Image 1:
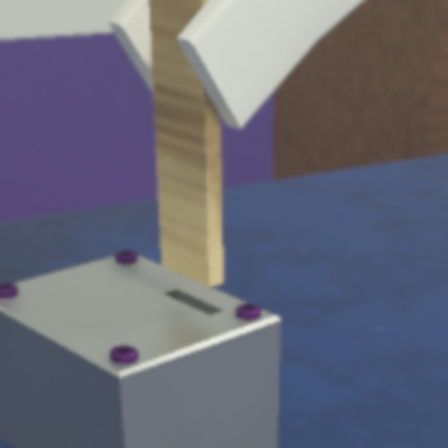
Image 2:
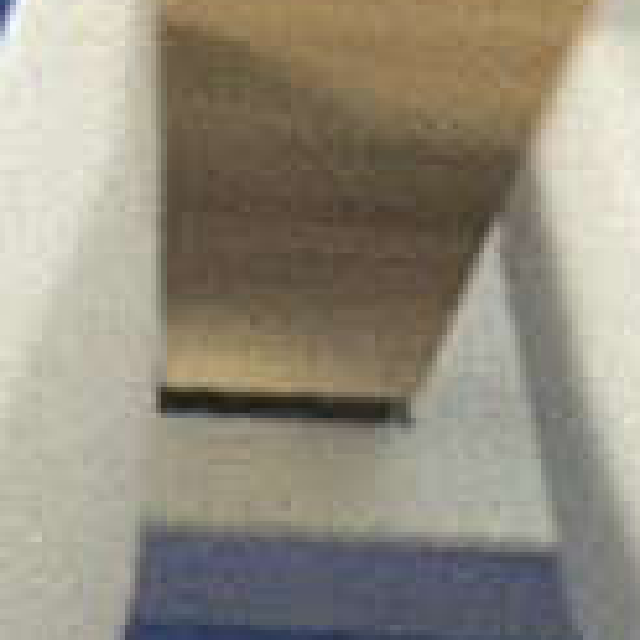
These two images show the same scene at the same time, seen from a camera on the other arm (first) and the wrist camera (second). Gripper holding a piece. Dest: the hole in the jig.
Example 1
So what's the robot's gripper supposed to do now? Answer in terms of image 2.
It's lined up and straight, so push it straight in.

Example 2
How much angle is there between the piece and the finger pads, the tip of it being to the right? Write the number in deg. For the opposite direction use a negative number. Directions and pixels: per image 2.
0

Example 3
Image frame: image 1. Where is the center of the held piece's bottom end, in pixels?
(191, 275)

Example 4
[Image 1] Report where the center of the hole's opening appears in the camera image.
(192, 301)

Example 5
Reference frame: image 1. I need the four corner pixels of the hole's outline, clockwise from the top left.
(161, 293), (176, 288), (224, 310), (209, 315)

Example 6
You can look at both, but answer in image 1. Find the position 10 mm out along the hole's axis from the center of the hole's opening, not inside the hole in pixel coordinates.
(191, 261)

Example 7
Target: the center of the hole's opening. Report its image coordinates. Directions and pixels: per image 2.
(283, 386)

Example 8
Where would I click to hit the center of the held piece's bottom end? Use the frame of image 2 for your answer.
(289, 361)

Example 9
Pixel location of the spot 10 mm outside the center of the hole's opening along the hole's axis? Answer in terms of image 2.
(291, 348)

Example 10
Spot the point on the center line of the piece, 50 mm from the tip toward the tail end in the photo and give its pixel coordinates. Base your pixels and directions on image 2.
(347, 75)

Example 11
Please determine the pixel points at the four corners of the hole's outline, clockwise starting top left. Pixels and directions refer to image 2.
(158, 347), (411, 360), (412, 427), (155, 413)

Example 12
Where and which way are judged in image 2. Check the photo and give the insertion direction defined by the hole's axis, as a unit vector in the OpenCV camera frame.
[0.04, 0.50, 0.87]

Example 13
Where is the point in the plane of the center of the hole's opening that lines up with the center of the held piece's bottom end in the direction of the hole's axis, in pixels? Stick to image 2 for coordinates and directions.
(284, 387)

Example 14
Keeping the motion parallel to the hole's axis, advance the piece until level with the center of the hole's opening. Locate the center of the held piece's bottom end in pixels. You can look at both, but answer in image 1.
(192, 301)
